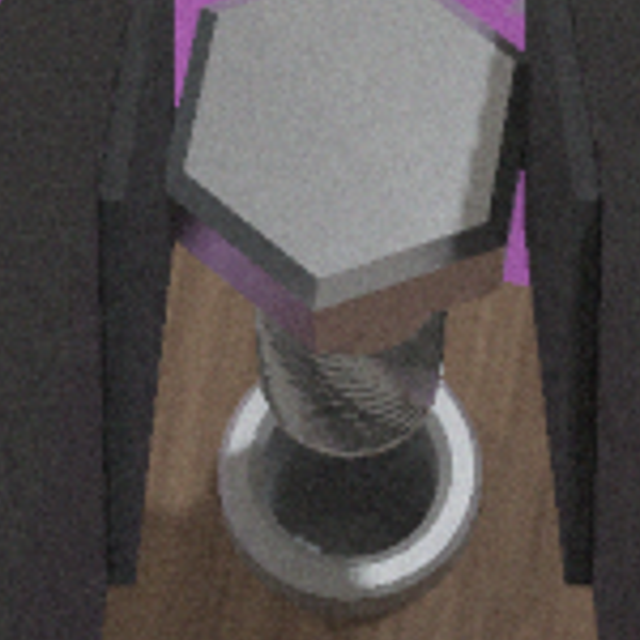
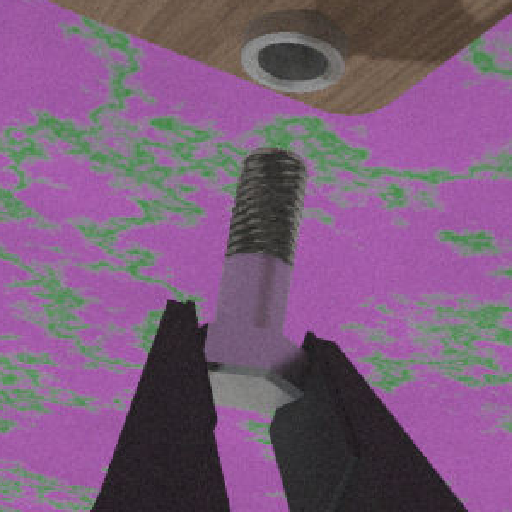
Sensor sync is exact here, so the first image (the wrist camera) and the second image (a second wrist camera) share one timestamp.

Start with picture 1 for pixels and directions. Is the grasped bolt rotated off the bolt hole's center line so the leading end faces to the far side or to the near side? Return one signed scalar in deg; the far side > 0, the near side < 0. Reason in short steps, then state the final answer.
If it were straight, the grasped bolt would be seen about 19° from end-on
It's seen about 19° from end-on
Its tail end leans 19 - 19 = 0°
=> 0
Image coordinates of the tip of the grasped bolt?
[350, 372]
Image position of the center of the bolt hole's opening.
[350, 466]
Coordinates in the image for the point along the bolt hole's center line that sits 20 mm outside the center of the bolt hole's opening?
[350, 319]
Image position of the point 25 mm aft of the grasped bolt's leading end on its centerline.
[350, 149]
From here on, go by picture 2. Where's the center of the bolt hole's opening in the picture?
[291, 66]
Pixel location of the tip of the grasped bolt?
[275, 163]
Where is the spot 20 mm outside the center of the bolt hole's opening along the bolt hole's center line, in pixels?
[266, 217]
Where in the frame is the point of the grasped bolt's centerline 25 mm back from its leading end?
[241, 365]
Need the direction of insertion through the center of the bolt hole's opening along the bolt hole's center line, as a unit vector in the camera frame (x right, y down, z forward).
[0.19, -0.93, 0.31]
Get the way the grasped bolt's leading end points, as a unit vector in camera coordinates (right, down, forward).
[0.19, -0.93, 0.31]
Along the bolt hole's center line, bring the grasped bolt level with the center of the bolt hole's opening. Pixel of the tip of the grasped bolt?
[291, 66]
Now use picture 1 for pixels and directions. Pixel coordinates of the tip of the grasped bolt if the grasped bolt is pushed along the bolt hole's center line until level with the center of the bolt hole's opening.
[350, 464]
